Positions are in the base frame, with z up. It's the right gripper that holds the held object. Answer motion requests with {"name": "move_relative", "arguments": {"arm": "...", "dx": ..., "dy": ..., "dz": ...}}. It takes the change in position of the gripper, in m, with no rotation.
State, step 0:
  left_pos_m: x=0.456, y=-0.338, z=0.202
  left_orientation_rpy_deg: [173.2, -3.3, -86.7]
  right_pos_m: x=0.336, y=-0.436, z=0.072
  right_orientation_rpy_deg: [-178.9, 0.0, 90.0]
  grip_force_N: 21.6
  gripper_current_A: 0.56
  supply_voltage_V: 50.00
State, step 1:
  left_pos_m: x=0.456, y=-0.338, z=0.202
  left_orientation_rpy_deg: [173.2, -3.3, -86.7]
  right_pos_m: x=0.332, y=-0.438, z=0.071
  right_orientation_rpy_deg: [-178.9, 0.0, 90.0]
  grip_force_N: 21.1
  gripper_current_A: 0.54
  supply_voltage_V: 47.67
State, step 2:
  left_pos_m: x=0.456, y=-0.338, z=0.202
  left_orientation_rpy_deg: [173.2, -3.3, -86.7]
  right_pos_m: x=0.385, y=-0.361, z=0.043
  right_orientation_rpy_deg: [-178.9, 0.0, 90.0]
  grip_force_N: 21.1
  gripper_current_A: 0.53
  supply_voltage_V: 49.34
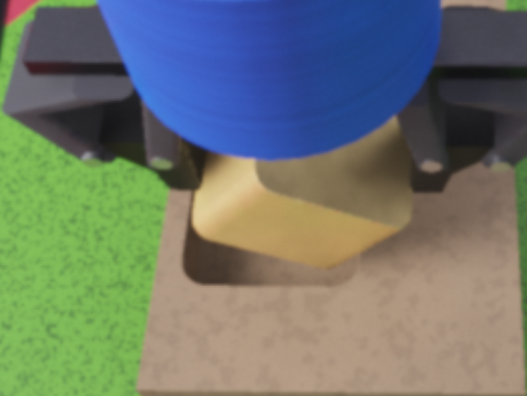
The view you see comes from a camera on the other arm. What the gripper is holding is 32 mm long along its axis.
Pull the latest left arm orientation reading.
[173.2, -3.3, -86.7]

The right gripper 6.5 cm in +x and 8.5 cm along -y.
{"name": "move_relative", "arguments": {"arm": "right", "dx": 0.065, "dy": -0.085, "dz": 0.000}}

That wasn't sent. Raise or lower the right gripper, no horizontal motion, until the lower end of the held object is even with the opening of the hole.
{"name": "move_relative", "arguments": {"arm": "right", "dx": 0.000, "dy": 0.000, "dz": -0.012}}
